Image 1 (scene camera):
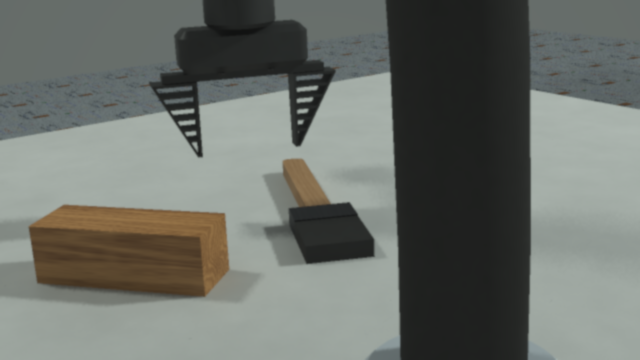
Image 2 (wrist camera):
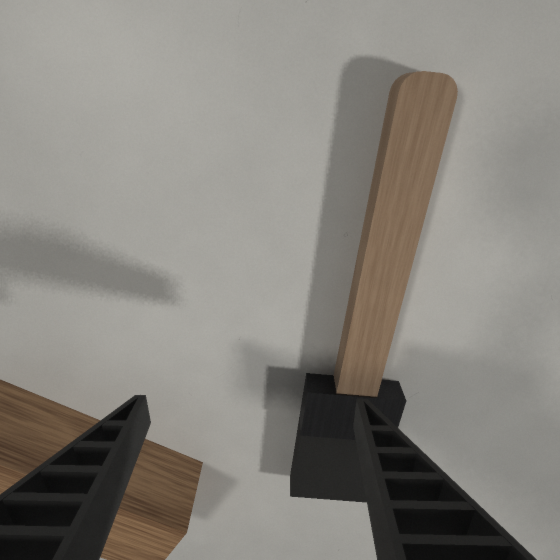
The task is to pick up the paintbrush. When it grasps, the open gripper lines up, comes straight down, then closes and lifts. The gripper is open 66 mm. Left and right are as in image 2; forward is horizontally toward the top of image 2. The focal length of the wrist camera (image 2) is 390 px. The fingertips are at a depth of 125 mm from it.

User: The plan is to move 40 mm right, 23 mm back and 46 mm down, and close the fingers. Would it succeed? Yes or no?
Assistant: Yes
